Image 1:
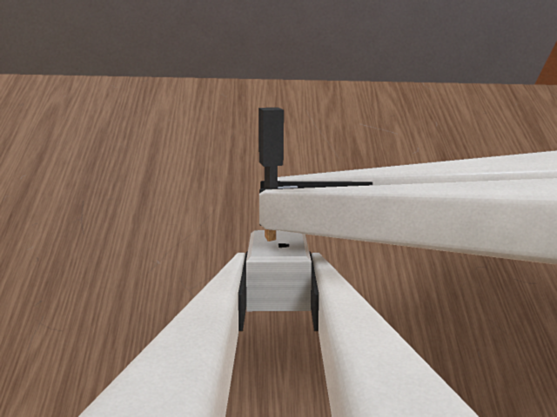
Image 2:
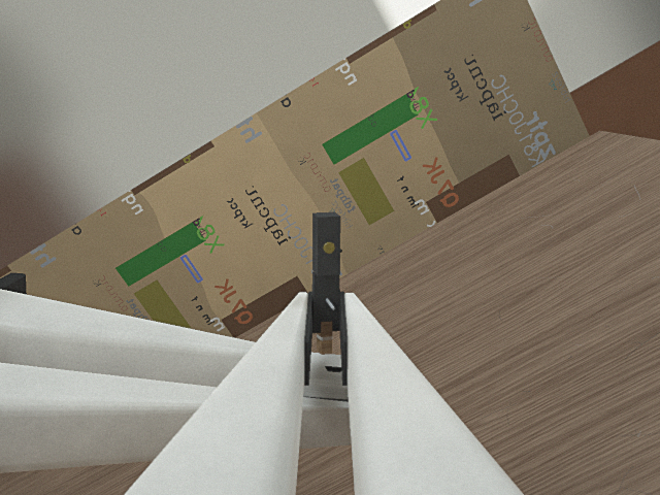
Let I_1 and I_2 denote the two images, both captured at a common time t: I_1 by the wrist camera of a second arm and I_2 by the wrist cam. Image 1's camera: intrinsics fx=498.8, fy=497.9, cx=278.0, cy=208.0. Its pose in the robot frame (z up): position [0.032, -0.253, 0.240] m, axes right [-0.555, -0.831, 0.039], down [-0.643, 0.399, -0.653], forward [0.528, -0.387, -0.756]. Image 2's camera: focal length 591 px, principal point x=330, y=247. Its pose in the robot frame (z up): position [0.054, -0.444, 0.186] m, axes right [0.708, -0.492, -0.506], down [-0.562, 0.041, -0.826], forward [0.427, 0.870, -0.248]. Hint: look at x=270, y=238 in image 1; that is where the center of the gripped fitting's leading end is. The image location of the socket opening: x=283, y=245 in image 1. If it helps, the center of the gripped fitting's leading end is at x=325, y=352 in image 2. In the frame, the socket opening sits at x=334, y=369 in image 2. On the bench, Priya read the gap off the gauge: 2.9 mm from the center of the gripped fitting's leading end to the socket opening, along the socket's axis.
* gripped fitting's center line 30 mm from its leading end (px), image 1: x=271, y=137
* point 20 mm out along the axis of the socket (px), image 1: x=283, y=179
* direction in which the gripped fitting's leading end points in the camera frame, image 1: [-0.01, 0.95, 0.31]
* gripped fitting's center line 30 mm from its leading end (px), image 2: x=326, y=244
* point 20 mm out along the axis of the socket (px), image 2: x=341, y=297
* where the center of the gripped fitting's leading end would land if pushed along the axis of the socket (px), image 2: x=324, y=361
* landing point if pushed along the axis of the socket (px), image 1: x=270, y=248

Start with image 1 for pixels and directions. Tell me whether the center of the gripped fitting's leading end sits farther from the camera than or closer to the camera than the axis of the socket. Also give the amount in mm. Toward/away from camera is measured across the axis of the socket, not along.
closer, 2.6 mm

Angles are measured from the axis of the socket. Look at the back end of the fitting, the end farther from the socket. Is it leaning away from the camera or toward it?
Toward it

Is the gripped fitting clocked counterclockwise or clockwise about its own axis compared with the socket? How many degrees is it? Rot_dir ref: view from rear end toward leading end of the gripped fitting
counterclockwise, 14 degrees

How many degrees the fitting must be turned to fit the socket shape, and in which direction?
14° clockwise

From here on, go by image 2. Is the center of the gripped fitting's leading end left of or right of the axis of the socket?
left
